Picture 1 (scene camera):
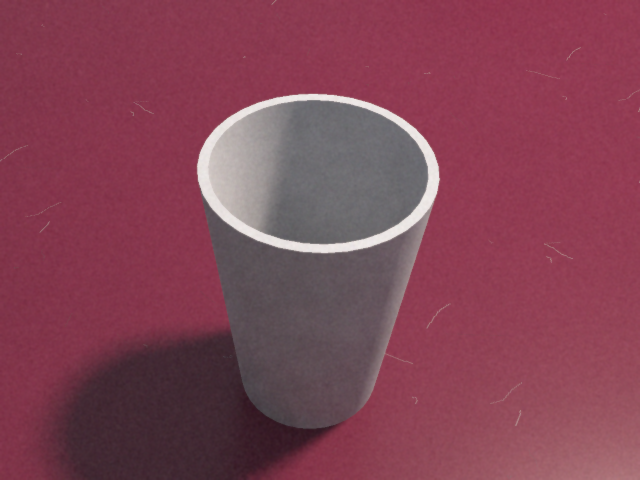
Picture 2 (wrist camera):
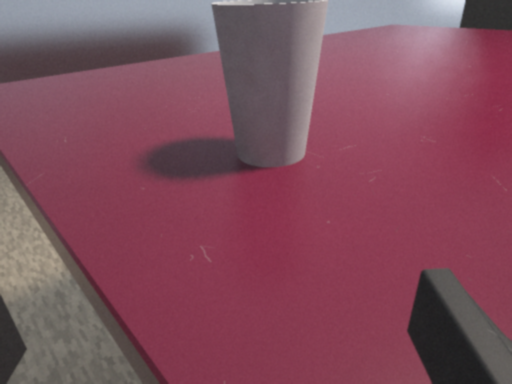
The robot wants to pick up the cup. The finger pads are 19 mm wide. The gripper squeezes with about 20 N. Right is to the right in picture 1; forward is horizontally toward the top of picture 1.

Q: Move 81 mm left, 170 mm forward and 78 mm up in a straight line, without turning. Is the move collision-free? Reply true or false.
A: true
